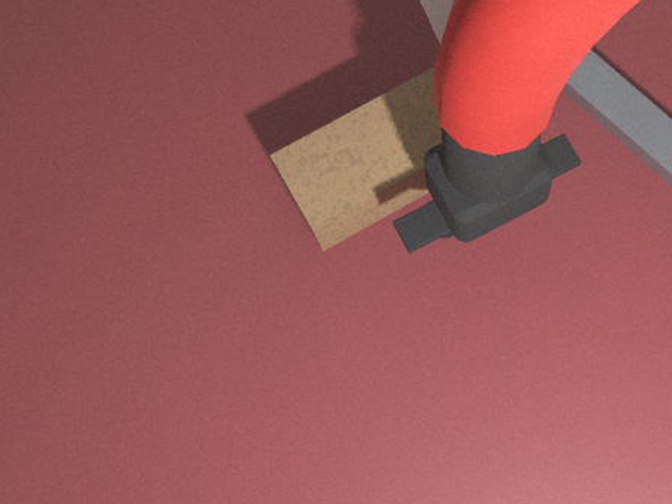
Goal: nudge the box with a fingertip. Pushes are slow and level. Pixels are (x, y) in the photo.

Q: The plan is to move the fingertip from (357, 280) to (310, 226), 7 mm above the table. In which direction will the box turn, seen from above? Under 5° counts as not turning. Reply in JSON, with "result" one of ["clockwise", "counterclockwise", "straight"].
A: {"result": "clockwise"}
